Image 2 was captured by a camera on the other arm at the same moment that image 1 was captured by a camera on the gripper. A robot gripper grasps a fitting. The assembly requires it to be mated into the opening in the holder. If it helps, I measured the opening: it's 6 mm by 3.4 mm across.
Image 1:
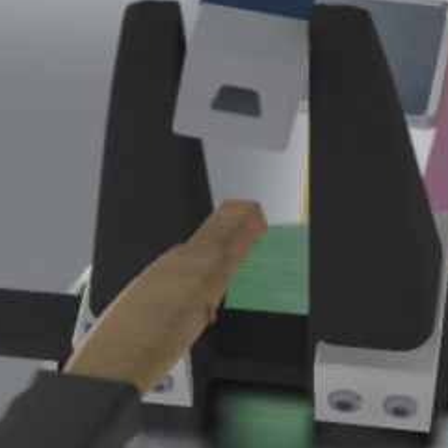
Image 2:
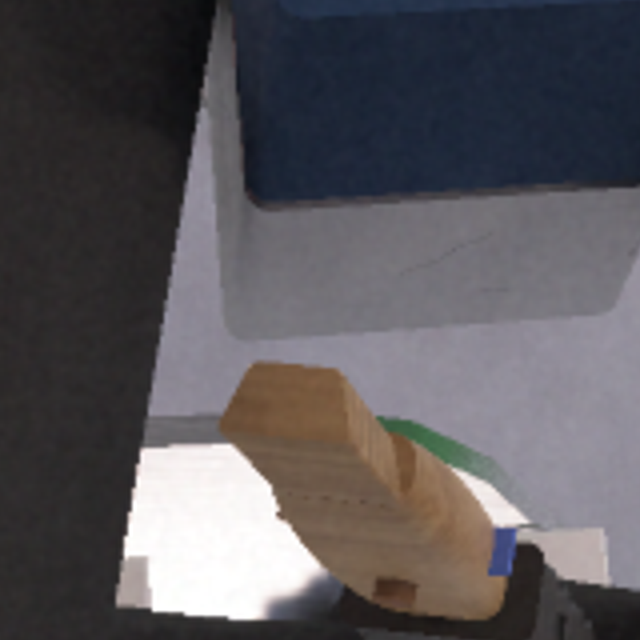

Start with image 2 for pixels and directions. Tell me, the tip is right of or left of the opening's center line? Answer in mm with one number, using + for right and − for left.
-2.4
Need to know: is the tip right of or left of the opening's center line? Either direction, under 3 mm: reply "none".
none
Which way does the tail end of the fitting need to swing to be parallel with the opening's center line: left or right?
Left
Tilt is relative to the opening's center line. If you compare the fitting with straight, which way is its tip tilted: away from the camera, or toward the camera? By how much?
Toward the camera, 6.8 degrees
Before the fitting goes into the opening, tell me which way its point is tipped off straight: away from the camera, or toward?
Toward
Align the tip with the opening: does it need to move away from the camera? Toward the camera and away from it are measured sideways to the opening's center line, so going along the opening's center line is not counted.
Yes
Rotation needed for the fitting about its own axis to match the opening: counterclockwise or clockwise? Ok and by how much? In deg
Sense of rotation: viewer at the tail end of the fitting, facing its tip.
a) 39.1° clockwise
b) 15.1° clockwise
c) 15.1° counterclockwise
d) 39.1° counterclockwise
b
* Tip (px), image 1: (242, 212)
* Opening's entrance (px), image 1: (237, 101)
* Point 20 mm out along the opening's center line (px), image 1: (220, 191)
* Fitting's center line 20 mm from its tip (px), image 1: (167, 304)
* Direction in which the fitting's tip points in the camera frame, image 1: [0.47, -0.55, 0.69]
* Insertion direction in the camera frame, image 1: [0.21, -0.65, 0.73]
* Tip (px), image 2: (289, 400)
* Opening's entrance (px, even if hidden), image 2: (410, 177)
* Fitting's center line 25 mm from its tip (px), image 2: (398, 532)
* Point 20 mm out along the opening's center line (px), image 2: (359, 361)
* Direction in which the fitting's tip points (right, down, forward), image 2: [-0.10, -0.45, -0.89]
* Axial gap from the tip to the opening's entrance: 22.4 mm
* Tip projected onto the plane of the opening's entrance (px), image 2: (335, 198)
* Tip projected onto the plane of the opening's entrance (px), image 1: (259, 110)
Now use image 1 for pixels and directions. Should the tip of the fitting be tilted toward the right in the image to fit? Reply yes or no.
no
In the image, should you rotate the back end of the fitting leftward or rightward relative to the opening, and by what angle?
Rightward, 16.2°
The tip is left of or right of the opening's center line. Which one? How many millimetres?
2.7 mm right
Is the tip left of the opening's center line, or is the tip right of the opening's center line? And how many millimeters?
2.7 mm right
